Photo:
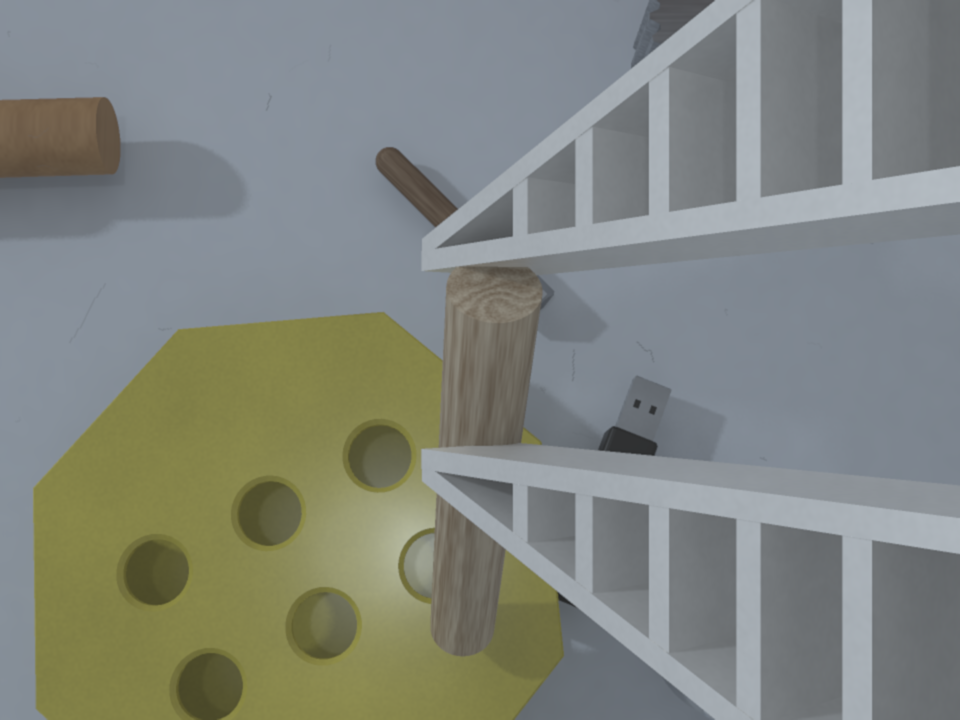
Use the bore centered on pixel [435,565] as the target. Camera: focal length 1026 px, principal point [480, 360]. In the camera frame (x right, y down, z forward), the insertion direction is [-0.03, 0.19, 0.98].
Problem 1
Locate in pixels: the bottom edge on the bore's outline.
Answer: [435, 598]
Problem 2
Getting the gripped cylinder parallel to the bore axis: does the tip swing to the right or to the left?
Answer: right
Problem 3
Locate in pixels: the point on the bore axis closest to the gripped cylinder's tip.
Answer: [435, 565]
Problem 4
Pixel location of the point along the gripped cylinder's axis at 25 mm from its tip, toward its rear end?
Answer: [469, 553]
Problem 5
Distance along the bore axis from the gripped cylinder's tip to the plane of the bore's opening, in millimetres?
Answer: Unclear when looking along the axis: about 0 to 17 mm. A side view would settle it.
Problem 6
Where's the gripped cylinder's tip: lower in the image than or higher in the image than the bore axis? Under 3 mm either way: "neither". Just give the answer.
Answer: lower
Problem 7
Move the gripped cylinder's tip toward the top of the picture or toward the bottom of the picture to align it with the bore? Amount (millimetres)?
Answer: 10.8 mm up
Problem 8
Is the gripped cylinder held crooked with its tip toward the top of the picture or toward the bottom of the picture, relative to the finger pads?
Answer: down
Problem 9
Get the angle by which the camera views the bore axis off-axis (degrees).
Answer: 1.0
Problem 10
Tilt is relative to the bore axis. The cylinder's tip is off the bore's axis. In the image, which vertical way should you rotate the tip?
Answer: Up
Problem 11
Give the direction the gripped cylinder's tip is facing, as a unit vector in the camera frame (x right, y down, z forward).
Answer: [-0.06, 0.67, 0.74]
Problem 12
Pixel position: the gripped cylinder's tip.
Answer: [462, 626]
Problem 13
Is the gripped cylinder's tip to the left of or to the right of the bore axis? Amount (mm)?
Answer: 5.0 mm right
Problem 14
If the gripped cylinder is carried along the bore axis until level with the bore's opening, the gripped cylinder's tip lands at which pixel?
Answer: [462, 624]
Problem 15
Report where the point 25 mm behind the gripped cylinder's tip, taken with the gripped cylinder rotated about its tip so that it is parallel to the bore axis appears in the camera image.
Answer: [463, 637]
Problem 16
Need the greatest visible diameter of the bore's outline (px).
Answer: 66
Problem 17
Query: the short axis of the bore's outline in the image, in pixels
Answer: 64
